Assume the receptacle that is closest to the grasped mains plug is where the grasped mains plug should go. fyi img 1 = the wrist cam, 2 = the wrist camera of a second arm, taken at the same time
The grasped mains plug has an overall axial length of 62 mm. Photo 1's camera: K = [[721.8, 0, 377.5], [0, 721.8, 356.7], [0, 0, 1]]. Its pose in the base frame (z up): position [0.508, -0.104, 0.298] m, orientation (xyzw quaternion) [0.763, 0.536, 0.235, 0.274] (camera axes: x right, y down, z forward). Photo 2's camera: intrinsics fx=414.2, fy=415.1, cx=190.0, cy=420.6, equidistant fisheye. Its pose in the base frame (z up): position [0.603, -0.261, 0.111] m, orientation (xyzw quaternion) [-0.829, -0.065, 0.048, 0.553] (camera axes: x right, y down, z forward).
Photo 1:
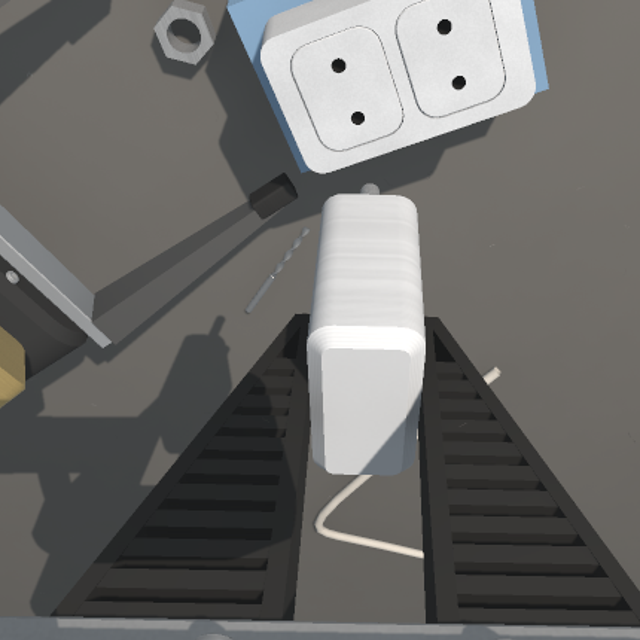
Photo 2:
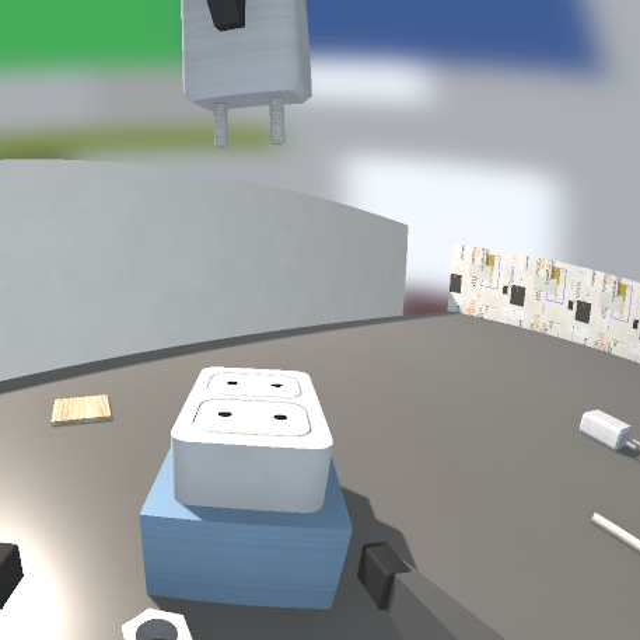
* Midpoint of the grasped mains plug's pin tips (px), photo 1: (369,225)
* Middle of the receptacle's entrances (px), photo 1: (348,92)
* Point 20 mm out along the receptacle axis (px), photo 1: (350,118)
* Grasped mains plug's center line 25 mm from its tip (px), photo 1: (367,289)
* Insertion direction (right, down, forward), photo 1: [-0.06, -0.67, 0.74]
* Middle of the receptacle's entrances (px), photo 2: (252,415)
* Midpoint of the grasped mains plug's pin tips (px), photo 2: (248,145)
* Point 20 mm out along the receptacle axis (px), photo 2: (255,358)
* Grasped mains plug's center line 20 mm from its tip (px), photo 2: (247,88)
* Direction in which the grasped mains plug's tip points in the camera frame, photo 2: [0.02, 0.89, 0.45]
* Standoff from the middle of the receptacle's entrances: 90 mm
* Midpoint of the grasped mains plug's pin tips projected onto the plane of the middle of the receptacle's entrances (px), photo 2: (244,411)
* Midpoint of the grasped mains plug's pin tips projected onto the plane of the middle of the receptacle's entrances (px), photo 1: (354,81)
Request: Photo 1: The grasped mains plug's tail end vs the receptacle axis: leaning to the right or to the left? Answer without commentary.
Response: Left
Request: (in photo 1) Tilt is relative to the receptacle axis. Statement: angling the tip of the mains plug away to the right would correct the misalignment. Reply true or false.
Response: false
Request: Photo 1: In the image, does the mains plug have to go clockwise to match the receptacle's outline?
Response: No.
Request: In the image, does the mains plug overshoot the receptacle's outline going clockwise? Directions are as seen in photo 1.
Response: Yes.
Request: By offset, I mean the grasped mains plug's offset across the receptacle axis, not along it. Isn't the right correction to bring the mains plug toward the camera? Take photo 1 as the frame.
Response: No
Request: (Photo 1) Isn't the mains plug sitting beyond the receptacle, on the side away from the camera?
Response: No
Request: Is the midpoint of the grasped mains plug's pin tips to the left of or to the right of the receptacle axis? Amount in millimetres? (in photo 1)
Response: 2 mm right
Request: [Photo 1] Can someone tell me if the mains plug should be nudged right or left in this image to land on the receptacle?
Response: It should be nudged left.
